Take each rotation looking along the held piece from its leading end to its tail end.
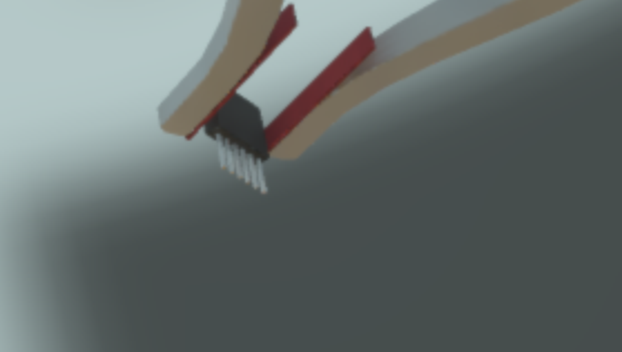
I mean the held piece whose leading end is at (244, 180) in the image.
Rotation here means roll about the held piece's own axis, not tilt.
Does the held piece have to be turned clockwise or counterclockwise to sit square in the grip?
counterclockwise
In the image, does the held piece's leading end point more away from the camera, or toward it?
toward
